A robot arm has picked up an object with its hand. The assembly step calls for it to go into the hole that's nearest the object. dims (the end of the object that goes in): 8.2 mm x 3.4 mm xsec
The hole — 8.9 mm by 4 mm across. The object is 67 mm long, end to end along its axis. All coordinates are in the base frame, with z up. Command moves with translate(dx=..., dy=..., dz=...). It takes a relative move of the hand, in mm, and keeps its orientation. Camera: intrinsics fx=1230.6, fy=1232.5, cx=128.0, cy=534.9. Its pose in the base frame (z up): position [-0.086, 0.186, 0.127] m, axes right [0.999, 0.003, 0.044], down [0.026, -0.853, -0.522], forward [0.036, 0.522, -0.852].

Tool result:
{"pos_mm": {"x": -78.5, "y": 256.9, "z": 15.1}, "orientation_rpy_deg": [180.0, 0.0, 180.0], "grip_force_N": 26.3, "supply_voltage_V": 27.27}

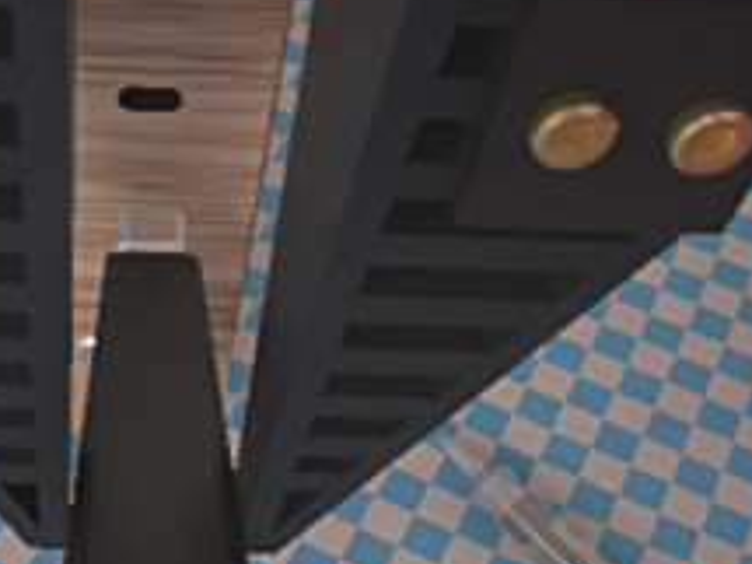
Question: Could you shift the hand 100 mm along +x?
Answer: translate(dx=100.0, dy=0.0, dz=0.0)
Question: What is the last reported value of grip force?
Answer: 26.3 N
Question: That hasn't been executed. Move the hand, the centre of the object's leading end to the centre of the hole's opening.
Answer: translate(dx=0.0, dy=21.7, dz=0.0)
